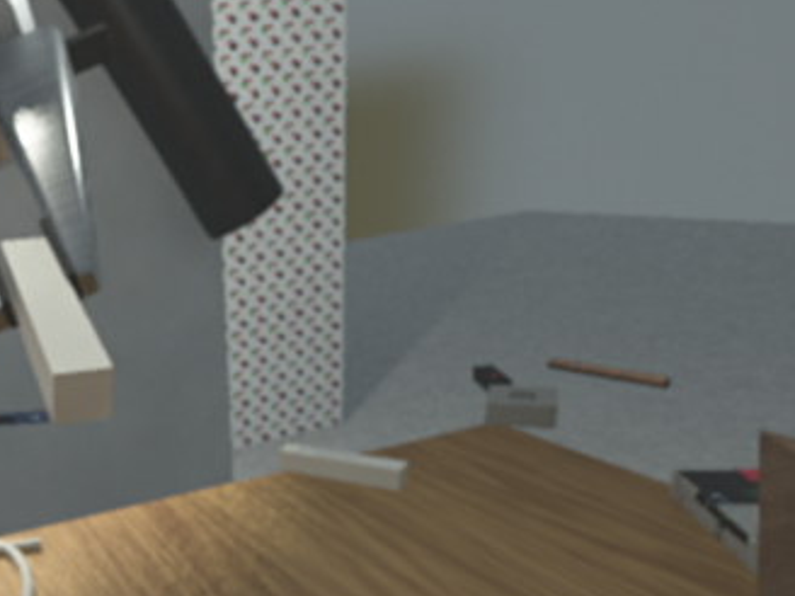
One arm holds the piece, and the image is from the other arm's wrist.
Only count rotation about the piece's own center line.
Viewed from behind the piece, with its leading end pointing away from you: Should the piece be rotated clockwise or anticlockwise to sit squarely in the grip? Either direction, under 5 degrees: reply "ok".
Clockwise

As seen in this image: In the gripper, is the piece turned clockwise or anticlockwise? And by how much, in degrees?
Clockwise, 18 degrees
